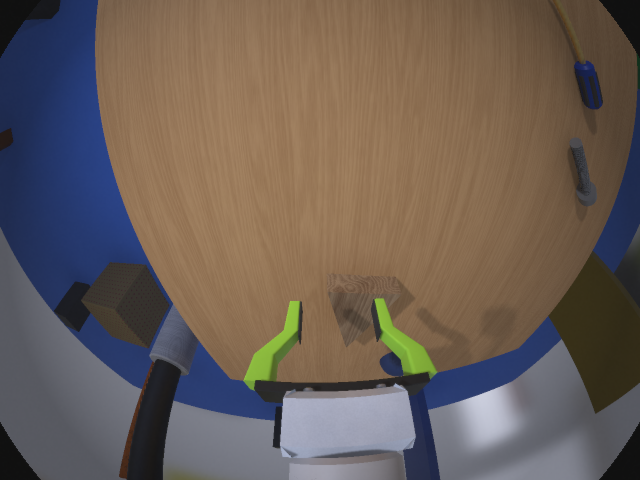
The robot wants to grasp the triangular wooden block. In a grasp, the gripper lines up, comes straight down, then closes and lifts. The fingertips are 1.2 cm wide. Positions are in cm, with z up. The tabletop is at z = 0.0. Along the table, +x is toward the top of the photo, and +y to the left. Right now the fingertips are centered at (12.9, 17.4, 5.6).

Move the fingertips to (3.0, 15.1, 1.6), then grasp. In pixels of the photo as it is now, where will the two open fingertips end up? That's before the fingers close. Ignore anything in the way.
(329, 332) and (371, 330)

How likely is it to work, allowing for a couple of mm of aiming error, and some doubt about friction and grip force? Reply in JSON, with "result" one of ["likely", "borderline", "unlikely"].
{"result": "likely"}
